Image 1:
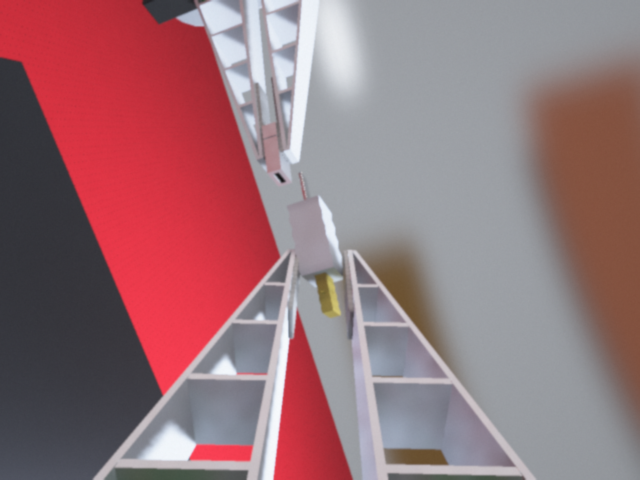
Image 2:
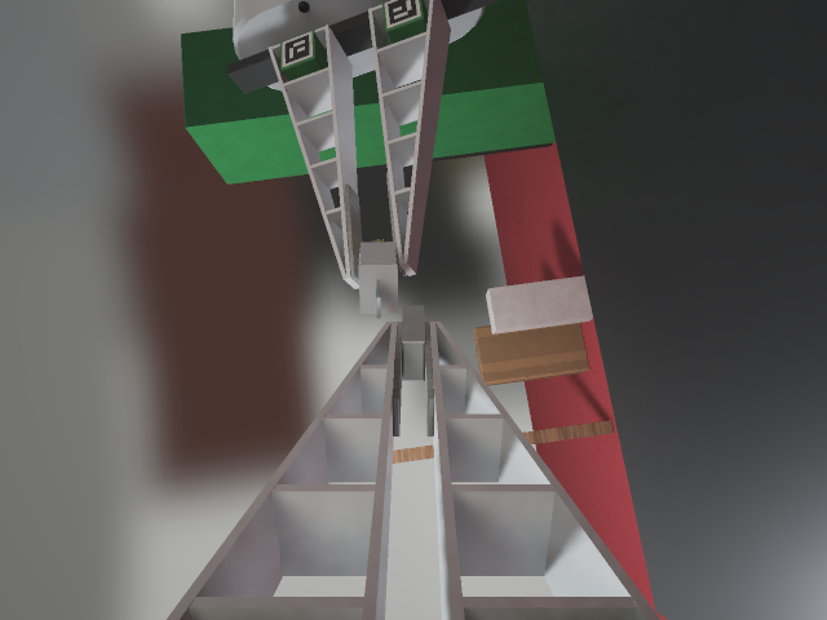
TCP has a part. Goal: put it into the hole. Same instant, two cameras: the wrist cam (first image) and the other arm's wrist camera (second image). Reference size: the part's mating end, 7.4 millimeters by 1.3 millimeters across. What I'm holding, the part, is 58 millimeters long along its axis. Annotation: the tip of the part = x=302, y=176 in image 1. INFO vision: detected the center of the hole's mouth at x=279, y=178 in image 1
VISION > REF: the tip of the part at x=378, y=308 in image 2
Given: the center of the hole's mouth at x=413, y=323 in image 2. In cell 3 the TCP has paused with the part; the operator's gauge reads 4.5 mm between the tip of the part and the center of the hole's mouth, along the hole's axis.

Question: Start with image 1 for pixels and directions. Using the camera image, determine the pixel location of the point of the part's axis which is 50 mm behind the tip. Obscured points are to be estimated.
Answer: x=327, y=292
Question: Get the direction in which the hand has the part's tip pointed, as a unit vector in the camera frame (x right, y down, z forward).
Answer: [-0.19, -0.90, 0.40]
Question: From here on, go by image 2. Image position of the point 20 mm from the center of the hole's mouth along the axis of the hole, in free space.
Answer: x=413, y=298
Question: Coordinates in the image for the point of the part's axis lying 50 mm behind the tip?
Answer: x=378, y=257
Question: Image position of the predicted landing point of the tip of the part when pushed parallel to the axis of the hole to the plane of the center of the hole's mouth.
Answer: x=377, y=314
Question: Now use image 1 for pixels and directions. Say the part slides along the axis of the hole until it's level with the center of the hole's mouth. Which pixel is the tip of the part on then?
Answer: x=301, y=167
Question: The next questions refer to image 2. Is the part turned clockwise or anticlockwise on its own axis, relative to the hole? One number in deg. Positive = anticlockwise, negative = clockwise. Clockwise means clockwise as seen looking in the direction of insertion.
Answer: 0
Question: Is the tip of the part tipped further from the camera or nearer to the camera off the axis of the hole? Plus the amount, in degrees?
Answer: 0 degrees
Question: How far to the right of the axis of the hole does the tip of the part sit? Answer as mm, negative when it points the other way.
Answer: -11.1
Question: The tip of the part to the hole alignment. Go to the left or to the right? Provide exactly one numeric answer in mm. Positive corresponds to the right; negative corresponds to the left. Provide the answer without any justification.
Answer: 11.1
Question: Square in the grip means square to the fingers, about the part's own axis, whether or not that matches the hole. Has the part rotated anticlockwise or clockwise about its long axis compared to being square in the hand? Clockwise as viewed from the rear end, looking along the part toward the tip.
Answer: anticlockwise
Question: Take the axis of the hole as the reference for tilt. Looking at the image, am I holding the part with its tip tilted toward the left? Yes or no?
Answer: No
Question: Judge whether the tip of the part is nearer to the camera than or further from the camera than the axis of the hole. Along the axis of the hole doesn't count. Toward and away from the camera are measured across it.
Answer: nearer
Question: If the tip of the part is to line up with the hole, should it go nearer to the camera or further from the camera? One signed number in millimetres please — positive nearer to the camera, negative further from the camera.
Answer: -2.4
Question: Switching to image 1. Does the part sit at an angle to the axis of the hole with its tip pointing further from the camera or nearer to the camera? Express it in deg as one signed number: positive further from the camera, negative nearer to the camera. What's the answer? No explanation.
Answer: 1
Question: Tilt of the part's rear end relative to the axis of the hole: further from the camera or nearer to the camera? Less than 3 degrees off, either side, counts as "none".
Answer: none
